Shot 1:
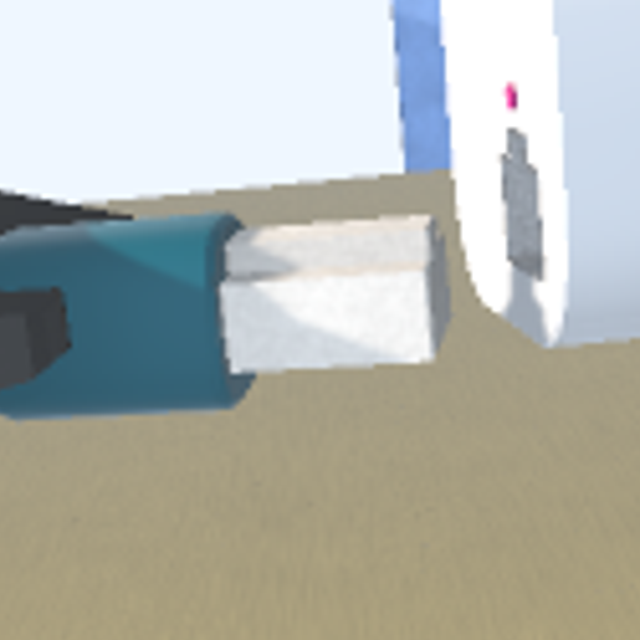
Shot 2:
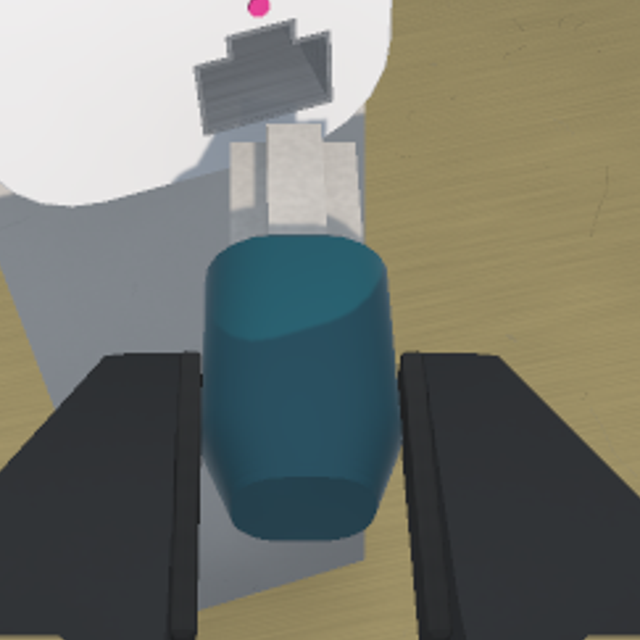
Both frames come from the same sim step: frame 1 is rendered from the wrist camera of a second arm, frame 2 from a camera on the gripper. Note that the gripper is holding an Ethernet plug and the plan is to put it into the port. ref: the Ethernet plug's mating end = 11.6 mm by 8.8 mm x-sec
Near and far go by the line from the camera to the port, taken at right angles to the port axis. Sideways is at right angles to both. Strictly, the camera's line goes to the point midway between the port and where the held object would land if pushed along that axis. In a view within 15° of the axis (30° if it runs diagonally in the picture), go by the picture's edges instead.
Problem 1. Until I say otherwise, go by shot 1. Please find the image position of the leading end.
(440, 295)

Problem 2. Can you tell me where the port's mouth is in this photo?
(522, 216)

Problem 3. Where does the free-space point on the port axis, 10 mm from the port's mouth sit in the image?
(383, 230)

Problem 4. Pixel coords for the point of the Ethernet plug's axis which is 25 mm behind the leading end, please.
(109, 317)

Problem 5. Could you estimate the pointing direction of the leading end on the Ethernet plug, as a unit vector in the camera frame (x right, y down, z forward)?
[0.95, -0.06, -0.31]

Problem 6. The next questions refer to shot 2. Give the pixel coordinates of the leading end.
(291, 167)

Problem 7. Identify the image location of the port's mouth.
(265, 84)

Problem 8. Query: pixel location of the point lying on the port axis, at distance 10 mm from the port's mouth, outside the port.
(297, 151)

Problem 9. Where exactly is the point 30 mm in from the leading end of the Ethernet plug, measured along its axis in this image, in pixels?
(300, 424)

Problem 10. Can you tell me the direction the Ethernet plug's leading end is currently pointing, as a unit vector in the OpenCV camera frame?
[0.00, -0.83, 0.55]

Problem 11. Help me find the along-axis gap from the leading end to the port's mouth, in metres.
0.006 m

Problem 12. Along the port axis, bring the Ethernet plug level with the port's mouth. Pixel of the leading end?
(272, 125)

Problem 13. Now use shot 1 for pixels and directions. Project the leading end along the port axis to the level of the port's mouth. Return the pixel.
(528, 286)

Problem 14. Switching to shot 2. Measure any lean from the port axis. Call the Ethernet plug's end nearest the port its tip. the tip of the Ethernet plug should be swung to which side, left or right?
left

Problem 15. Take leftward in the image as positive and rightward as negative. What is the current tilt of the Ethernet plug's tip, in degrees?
-16°

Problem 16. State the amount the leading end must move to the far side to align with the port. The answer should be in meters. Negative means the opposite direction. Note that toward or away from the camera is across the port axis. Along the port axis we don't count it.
-0.005

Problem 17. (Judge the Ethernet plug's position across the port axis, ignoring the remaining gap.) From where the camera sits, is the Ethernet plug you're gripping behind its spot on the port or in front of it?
Behind

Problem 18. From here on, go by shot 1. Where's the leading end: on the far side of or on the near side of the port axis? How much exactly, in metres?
0.000 m

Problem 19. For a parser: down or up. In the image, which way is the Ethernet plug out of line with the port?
down
